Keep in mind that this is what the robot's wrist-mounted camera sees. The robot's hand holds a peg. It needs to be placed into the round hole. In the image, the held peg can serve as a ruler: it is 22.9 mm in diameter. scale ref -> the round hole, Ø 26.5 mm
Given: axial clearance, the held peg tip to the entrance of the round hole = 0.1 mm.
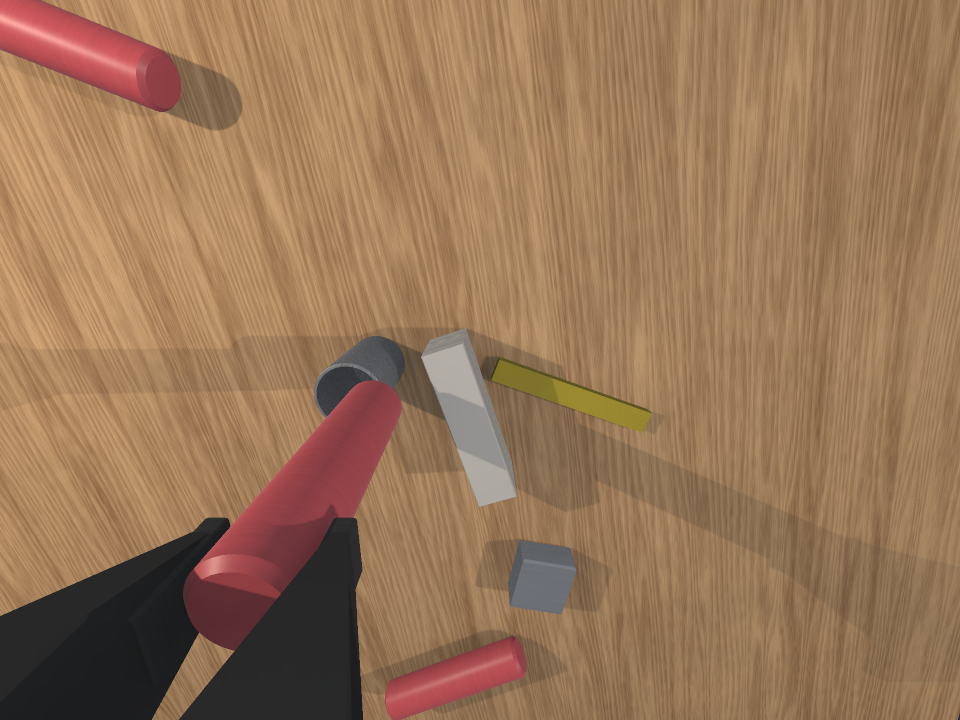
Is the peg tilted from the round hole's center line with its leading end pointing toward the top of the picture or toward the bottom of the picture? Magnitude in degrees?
0 deg
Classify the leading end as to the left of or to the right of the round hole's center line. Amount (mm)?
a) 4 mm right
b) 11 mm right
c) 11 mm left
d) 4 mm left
b
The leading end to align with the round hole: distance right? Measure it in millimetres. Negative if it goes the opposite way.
-11
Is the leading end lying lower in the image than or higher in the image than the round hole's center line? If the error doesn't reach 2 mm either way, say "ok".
lower
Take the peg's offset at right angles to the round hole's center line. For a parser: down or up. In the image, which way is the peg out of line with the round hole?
down
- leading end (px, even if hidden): (375, 404)
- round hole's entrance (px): (348, 396)
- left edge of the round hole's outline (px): (316, 396)
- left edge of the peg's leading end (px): (352, 404)
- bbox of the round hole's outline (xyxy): [316, 366, 380, 425]
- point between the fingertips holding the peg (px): (286, 544)
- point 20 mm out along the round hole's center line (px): (331, 417)
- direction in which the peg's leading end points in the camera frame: [0.00, -0.29, 0.96]
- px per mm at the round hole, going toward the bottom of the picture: 2.3
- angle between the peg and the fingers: 0 deg
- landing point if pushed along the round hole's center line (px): (375, 404)
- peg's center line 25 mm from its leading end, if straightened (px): (357, 432)
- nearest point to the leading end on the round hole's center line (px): (348, 396)
